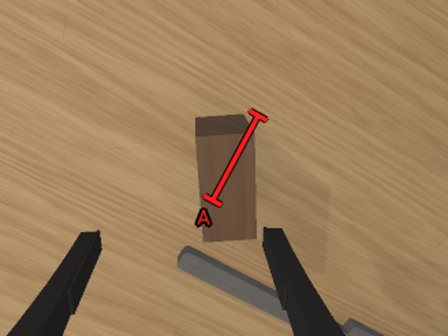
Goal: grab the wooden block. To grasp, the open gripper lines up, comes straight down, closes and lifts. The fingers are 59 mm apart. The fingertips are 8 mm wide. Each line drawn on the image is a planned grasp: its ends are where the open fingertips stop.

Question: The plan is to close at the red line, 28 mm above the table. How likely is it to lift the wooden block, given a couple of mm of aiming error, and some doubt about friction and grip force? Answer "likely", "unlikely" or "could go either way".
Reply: unlikely
